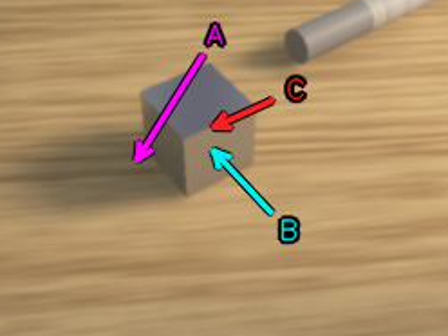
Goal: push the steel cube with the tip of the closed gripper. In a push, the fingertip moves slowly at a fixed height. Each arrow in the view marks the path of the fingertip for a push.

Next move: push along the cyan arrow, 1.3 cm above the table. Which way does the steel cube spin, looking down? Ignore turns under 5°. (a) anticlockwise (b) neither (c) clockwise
b
